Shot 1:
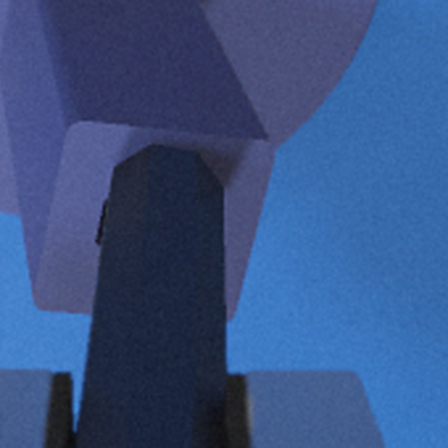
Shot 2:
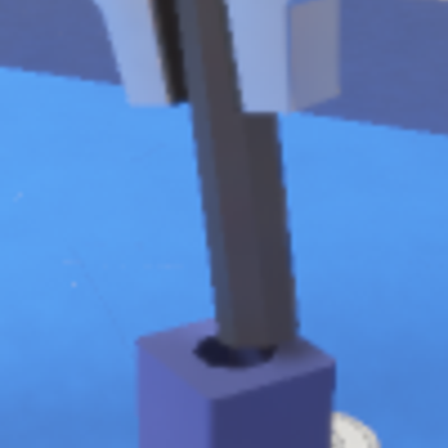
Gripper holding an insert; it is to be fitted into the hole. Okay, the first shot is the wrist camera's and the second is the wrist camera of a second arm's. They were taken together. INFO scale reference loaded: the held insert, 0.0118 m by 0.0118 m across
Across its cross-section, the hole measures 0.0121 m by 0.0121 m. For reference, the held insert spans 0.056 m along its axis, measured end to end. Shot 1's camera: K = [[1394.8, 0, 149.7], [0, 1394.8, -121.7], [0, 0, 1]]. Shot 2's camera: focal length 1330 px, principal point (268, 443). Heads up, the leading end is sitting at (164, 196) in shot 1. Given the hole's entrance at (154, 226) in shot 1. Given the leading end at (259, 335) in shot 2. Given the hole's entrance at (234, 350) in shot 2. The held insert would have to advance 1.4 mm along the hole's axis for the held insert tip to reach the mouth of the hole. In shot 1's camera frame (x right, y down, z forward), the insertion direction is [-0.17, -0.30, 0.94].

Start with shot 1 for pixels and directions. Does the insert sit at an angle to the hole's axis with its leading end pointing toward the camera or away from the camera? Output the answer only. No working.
away

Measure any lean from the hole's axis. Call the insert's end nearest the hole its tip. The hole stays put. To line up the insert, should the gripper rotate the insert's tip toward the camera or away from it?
Rotate the tip 5° toward the camera.

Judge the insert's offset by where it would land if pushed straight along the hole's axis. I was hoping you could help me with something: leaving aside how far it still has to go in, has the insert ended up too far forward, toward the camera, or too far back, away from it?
forward

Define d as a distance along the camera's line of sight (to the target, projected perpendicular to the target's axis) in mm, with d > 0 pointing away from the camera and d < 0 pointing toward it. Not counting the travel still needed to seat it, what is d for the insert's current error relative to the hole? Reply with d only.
-3.9

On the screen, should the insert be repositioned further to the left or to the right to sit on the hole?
It should be repositioned further to the left.

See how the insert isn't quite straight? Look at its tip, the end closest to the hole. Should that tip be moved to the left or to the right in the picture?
Left

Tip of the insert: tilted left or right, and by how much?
Right by 11°
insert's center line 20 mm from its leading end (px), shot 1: (158, 305)
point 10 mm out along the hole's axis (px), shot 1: (170, 279)
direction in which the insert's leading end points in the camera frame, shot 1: [0.04, -0.28, 0.96]
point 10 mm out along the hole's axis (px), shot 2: (235, 289)
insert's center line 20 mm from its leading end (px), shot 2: (244, 205)
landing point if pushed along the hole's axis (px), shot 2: (259, 343)
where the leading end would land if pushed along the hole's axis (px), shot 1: (162, 190)

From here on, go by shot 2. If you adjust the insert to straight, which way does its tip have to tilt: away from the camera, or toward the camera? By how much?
Away from the camera, 9 degrees

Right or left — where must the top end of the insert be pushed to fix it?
It must be pushed to the right.

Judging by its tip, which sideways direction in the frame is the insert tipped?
Right
